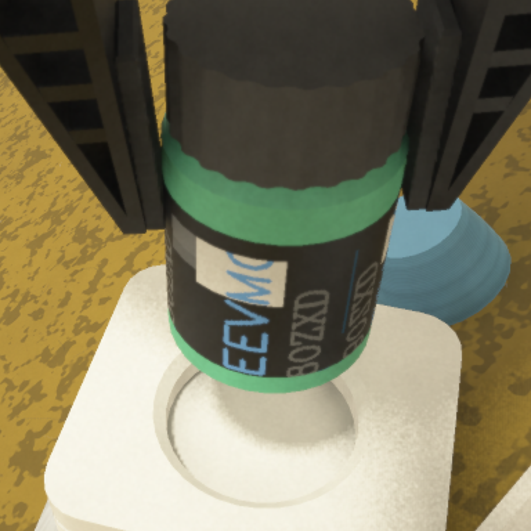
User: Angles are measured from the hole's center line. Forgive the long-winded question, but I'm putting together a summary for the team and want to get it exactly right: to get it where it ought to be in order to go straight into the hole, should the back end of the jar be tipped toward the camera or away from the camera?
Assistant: Toward
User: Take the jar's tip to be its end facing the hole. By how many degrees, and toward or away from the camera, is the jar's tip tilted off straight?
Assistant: 4 degrees, toward the camera.
